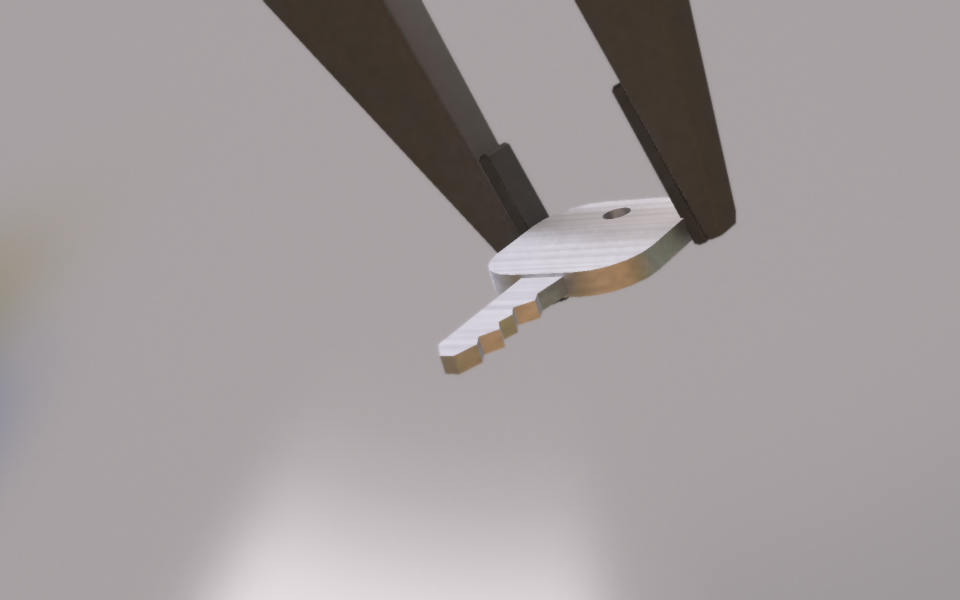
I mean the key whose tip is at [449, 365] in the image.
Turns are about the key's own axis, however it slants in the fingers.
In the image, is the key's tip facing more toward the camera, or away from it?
Toward
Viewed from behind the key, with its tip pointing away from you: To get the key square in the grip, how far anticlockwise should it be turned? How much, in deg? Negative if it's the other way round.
-17
